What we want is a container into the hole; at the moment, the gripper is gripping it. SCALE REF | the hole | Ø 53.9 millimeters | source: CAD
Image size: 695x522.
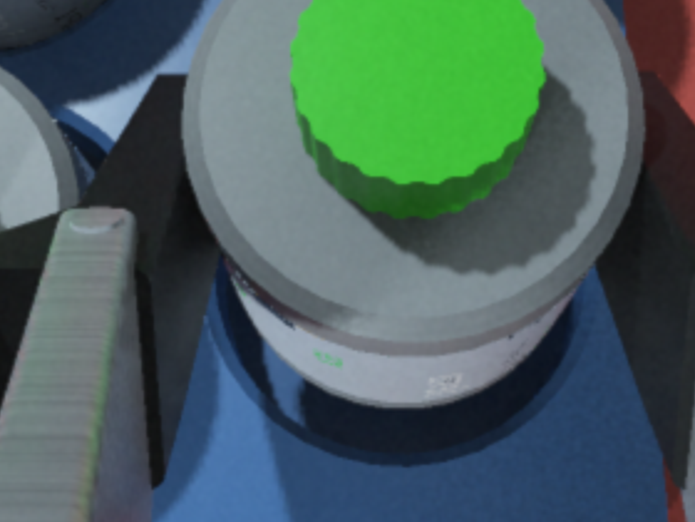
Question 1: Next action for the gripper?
It's lined up and straight, so slide it straight in.
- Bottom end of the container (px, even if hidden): (401, 240)
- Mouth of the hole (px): (399, 263)
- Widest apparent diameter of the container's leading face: 308 px
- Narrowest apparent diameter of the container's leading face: 297 px
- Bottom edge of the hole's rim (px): (401, 453)
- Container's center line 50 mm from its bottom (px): (411, 122)
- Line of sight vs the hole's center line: 11.4°
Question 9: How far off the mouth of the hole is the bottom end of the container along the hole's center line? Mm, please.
Unclear from nearly end-on: roughly 0 to 13 mm. A look from the side would help.
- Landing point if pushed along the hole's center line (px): (400, 252)
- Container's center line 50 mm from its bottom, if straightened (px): (408, 136)
